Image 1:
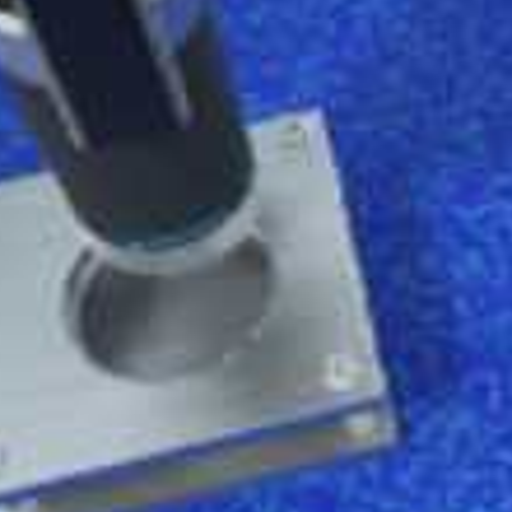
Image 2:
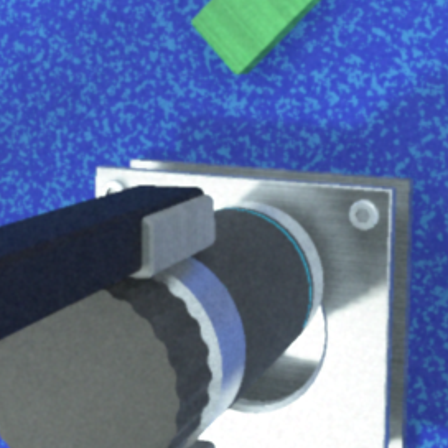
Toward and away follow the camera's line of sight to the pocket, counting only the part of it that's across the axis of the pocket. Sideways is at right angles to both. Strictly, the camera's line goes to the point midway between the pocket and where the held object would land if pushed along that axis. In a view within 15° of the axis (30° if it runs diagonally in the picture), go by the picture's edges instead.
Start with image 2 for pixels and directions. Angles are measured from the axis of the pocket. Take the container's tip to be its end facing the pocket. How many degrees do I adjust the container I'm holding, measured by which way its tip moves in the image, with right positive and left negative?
2°
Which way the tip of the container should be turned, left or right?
It should be turned to the right.
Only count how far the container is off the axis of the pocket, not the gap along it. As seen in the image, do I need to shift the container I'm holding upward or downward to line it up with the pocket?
downward
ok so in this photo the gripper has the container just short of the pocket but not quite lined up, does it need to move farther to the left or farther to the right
farther to the left
